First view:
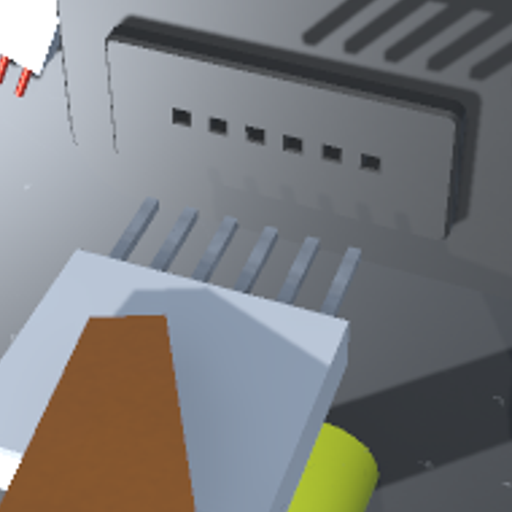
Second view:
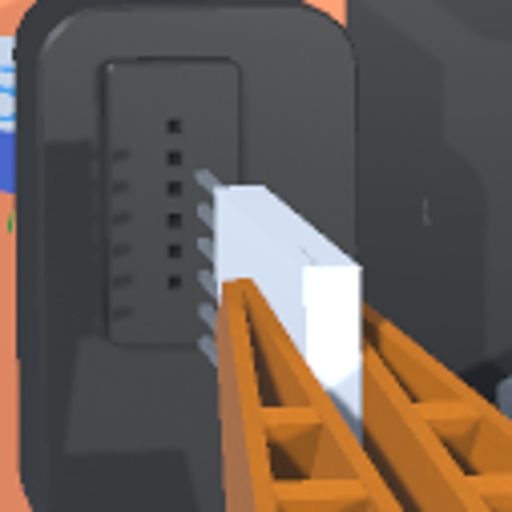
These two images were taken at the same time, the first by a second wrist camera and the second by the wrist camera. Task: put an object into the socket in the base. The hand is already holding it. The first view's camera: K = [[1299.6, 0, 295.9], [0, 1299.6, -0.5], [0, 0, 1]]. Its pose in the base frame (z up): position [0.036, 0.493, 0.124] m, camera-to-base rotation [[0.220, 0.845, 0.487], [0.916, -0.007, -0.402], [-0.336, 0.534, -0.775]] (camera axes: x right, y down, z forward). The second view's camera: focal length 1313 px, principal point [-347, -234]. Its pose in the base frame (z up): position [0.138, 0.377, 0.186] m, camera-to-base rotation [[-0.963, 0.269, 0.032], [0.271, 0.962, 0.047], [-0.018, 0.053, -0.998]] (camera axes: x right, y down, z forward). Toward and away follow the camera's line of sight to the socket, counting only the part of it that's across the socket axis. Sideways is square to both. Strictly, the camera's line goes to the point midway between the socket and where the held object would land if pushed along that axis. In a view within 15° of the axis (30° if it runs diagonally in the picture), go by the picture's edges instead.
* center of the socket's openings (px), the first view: [274, 140]
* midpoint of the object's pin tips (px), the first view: [251, 227]
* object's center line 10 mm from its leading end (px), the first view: [203, 316]
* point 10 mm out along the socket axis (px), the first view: [231, 216]
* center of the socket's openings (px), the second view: [175, 205]
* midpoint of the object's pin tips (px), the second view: [203, 259]
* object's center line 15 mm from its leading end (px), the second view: [270, 330]
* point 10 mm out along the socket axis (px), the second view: [212, 243]
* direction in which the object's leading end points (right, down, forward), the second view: [0.01, -0.06, 1.00]
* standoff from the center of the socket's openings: 0.98 cm
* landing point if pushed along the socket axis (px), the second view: [167, 221]
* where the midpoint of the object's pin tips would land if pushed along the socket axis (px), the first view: [292, 151]

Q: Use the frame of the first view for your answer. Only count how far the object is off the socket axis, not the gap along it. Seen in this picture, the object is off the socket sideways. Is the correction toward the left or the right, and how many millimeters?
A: Toward the left, 1.9 mm

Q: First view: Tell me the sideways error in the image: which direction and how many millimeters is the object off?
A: Right, 1.9 mm

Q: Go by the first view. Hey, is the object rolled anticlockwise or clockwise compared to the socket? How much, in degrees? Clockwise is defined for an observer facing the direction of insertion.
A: 1 degree anticlockwise

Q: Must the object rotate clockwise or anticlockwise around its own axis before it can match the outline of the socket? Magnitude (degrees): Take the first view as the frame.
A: 1 degree clockwise
